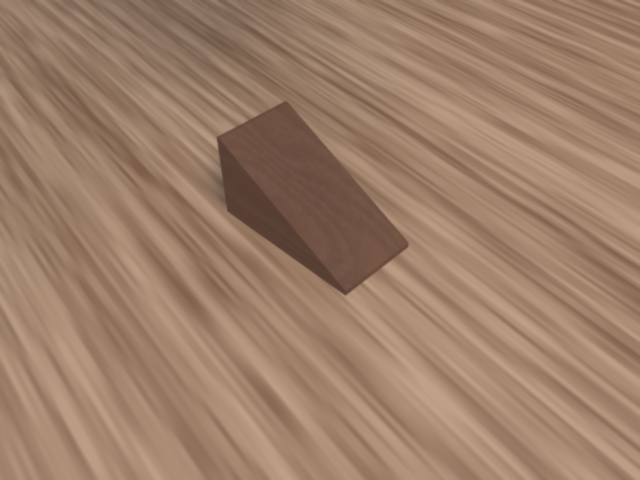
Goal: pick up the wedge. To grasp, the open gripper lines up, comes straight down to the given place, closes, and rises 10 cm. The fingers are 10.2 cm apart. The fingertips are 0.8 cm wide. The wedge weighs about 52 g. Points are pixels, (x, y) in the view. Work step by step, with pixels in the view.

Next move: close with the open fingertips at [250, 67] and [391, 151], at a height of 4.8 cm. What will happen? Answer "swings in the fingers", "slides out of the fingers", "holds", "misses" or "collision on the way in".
Way in: clear.
Between the pads: nothing. They close 0.7 cm short of it.
Answer: misses
